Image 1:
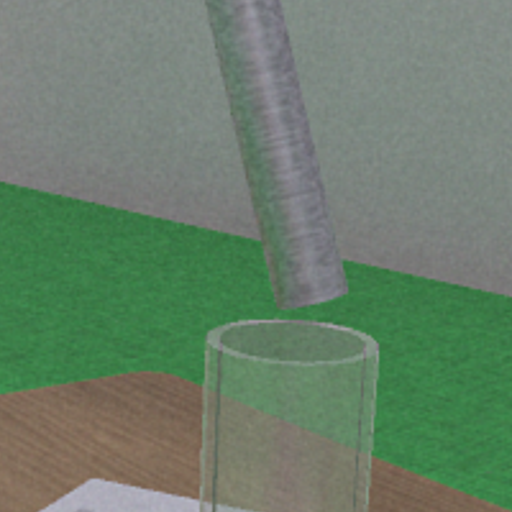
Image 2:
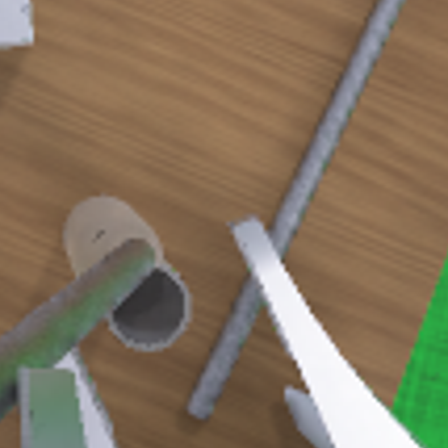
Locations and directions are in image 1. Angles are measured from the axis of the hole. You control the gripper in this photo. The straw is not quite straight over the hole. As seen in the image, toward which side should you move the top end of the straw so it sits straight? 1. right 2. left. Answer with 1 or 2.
1
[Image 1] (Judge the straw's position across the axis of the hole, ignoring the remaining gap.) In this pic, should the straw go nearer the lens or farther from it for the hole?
Nearer
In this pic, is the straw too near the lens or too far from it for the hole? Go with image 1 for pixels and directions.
Too far
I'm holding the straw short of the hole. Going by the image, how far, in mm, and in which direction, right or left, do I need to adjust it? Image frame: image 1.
1.8 mm, left
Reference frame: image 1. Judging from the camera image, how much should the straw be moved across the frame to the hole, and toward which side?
1.8 mm toward the left
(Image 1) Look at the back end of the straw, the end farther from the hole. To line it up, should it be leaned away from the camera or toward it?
Toward it
